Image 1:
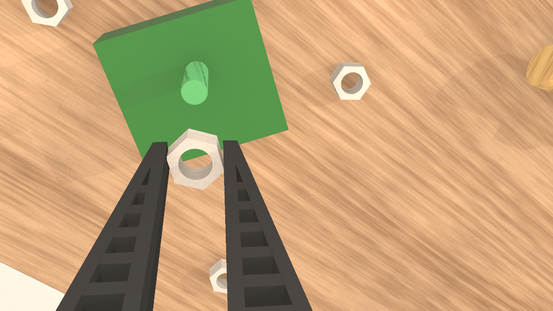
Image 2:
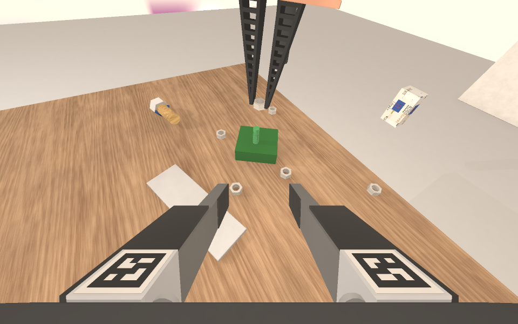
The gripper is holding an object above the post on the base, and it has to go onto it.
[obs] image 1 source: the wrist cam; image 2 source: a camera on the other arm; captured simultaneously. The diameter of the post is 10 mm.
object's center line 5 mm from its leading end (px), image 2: (259, 103)
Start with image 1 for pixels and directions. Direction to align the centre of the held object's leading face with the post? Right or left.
left
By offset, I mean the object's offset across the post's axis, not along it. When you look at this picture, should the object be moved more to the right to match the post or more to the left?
left
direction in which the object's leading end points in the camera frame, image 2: [-0.07, 0.61, 0.79]
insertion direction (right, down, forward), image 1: [-0.11, -0.40, 0.91]
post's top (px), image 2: (256, 127)
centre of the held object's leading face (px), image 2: (259, 106)
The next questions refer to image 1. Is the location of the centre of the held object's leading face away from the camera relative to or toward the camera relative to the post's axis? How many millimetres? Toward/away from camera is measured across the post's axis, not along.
away, 11.9 mm
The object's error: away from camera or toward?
Away from the camera.
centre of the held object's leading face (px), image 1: (196, 153)
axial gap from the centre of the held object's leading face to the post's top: 28.5 mm
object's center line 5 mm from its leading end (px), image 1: (196, 160)
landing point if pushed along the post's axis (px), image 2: (258, 122)
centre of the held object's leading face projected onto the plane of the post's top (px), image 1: (199, 123)
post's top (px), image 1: (194, 92)
